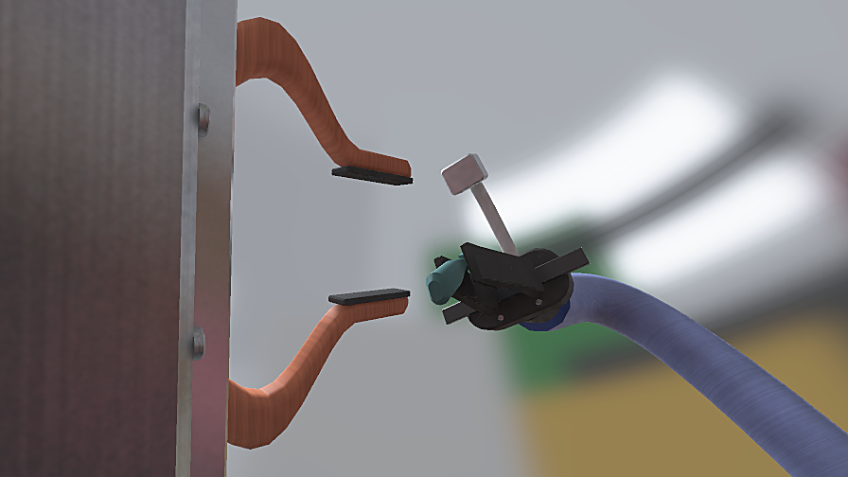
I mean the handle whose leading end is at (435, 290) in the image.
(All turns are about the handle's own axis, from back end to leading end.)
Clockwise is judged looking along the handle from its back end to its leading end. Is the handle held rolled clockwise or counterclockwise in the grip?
Counterclockwise
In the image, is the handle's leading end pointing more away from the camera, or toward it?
Toward
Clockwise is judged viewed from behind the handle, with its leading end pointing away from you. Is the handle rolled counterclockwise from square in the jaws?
Yes
